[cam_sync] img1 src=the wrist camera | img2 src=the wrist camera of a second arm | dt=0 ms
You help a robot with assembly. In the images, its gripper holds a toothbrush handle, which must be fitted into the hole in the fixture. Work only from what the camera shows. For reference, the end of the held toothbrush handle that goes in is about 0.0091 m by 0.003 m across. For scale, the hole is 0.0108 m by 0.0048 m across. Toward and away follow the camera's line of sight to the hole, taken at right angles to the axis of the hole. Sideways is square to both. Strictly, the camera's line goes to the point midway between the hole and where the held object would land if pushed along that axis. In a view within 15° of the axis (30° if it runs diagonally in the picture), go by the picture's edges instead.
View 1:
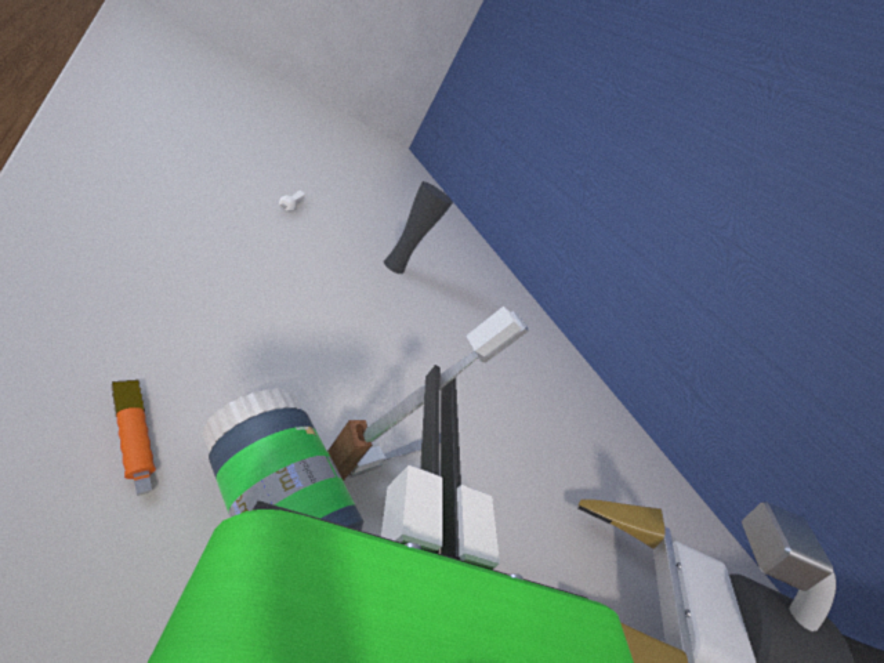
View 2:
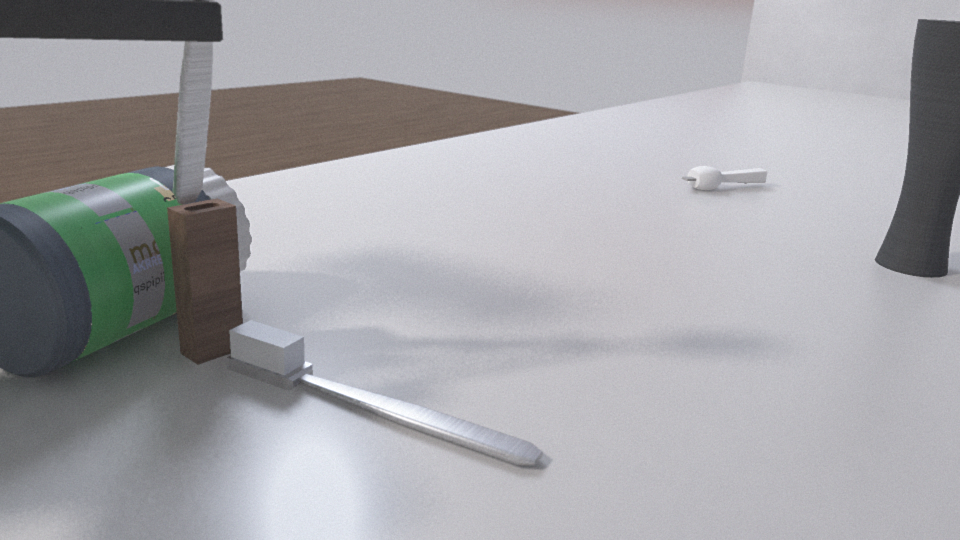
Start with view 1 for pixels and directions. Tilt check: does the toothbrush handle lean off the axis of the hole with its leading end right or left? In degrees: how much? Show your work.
Leading end at (365,437)
50 mm back along its center line: (434,385)
If it were straight, that would be at (411,379)
The difference has a component of 23.4 px right
At about 2.09 px/mm, that's 23.4 / 2.09 = 11.2 mm
Its back end leans asin(11.2 / 50) = 13° that way, so its leading end points left
Answer: 13° left

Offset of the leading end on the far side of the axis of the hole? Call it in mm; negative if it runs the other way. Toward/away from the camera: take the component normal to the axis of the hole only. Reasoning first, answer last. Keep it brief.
View 1: leading end at (365,437), hole at (360,432)
View 2: leading end at (186,201), hole at (202,206)
Let g be the gap along the axis, d the offset away from view 1's camera, and s the offset to the right in view 1
s ≈ 3.9 mm
In view 1 it looks -0.7 mm out along the axis: 0.66 g + 0.75 d - 0.01 s = -0.7
In view 2 it looks 1.7 mm out along the axis: 0.96 g - 0.08 d - 0.27 s = 1.7
Solving: g = 2.6 mm, d = -3.2 mm
Answer: -3.2

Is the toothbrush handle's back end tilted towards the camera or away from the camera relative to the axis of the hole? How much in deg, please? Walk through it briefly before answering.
If it were straight, the toothbrush handle would be seen about 41° from end-on
It's seen about 54° from end-on
Its back end leans 54 - 41 = 13° away from the camera, so its leading end points towards the camera
Answer: 13° away

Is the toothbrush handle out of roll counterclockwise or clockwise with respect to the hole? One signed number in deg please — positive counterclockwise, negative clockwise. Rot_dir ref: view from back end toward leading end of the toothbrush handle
3

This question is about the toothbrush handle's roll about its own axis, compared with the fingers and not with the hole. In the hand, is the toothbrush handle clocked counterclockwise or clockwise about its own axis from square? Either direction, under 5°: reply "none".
Counterclockwise

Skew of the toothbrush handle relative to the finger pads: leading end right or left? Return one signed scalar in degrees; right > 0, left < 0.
-16

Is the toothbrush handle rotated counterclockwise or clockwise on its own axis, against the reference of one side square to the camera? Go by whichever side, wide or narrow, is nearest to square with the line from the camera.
Clockwise
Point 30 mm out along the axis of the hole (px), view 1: (385,399)
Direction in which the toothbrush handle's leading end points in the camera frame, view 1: [-0.74, 0.59, 0.32]
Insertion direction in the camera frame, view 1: [-0.52, 0.68, 0.51]
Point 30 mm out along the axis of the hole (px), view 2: (194,105)
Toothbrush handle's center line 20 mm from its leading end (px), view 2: (191,140)
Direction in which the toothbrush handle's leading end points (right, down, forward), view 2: [-0.27, 0.81, 0.53]
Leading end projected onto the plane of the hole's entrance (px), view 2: (187,209)
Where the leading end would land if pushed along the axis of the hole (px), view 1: (363,440)
